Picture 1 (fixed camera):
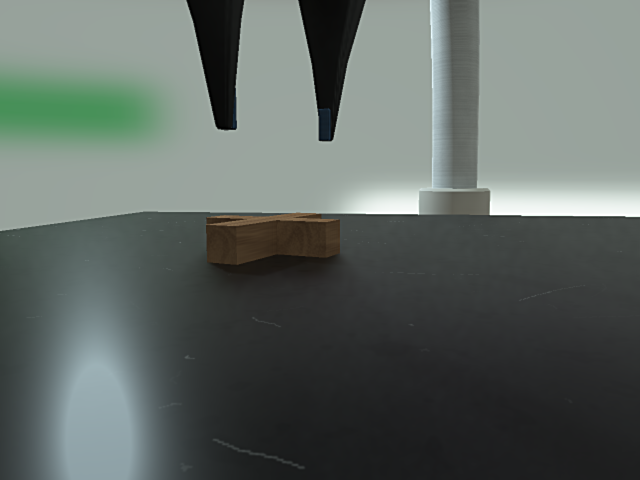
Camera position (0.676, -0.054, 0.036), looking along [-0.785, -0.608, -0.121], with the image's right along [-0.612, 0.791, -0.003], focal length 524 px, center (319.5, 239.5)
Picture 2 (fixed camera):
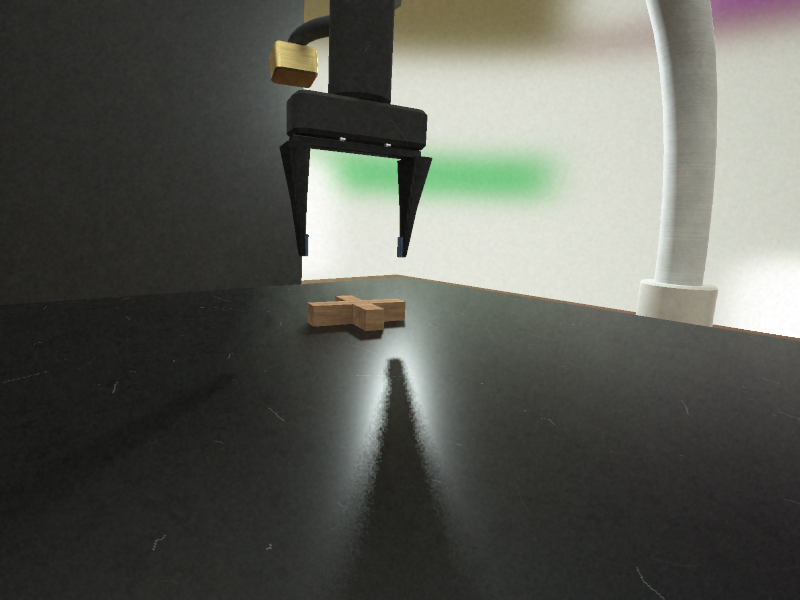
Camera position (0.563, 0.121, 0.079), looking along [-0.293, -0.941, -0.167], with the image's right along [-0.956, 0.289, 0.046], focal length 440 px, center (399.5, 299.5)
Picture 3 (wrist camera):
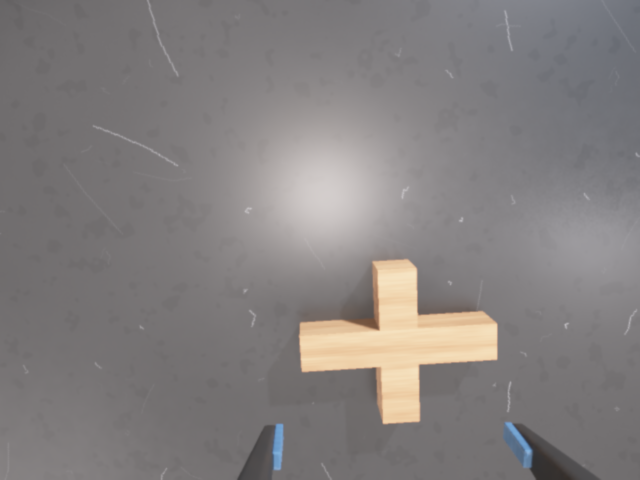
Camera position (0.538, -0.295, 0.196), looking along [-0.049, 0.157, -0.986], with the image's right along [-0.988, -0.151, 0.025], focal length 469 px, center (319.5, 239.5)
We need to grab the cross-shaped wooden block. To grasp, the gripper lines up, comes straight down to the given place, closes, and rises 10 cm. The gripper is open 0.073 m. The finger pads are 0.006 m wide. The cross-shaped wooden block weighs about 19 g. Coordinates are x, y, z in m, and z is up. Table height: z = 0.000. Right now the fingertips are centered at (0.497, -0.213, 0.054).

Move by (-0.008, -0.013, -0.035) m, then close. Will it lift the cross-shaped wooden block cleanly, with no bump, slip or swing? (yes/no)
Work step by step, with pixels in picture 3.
Open fingertips: (313, 355) and (493, 354)
Their height above the table: 0.019 m
Way in: clear.
Between the pads: nothing. They close 0.003 m short of it.
Answer: no
